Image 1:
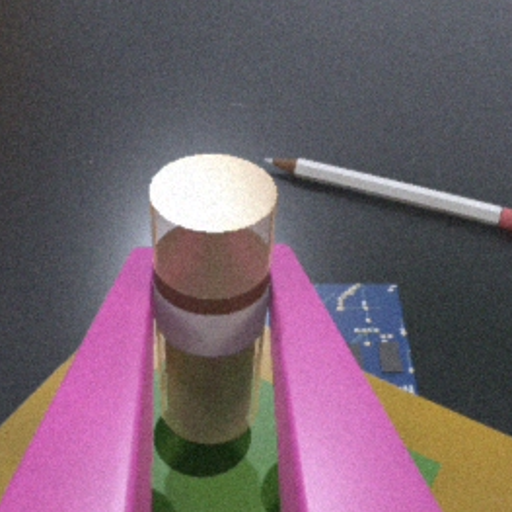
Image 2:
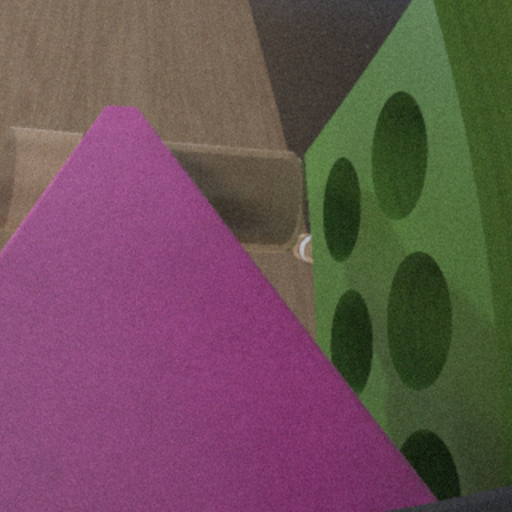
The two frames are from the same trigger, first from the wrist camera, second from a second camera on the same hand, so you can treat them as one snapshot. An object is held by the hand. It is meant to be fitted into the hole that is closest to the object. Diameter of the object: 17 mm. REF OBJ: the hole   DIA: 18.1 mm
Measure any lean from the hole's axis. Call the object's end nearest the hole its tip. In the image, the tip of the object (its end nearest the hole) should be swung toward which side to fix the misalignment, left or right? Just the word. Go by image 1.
right
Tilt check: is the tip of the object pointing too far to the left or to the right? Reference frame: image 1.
left
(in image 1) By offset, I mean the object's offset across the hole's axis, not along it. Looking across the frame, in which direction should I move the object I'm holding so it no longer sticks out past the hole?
To the left.
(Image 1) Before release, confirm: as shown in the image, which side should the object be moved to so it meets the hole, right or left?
Left
